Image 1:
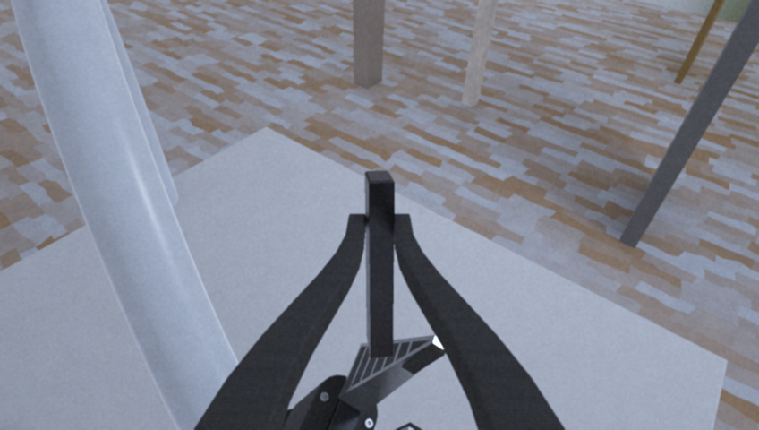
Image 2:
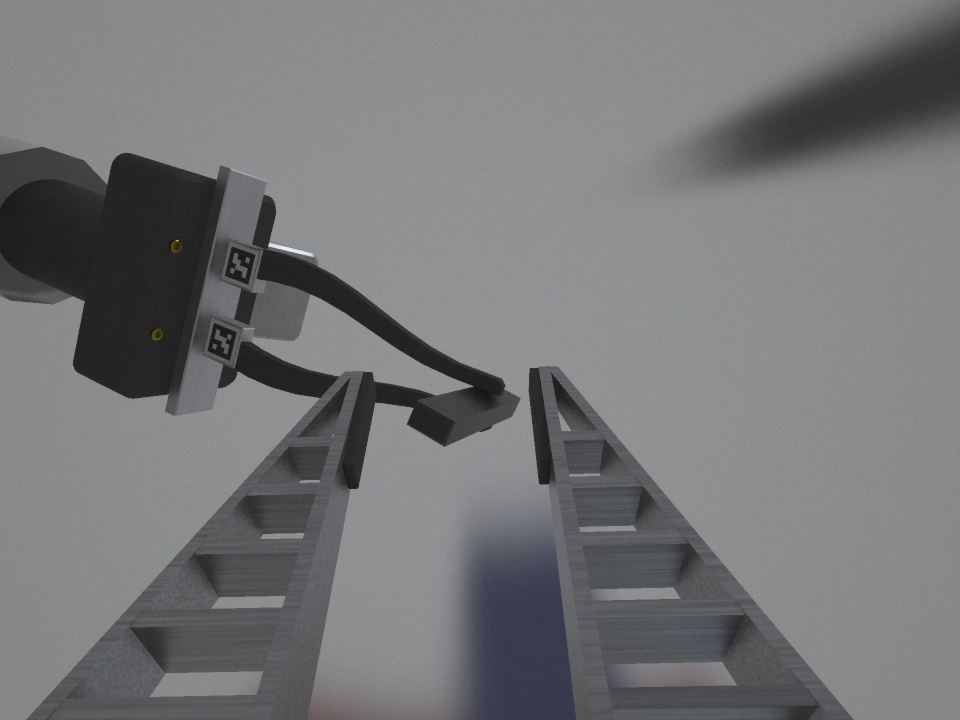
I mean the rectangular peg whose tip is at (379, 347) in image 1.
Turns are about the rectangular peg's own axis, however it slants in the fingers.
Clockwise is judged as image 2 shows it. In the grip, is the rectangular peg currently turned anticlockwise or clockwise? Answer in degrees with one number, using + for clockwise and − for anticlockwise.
7
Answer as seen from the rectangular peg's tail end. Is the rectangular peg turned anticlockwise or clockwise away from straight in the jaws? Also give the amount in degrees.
7 deg anticlockwise
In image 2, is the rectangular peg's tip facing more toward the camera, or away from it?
Toward
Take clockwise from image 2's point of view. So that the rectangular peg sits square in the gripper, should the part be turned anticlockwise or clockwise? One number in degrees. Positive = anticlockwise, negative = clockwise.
7
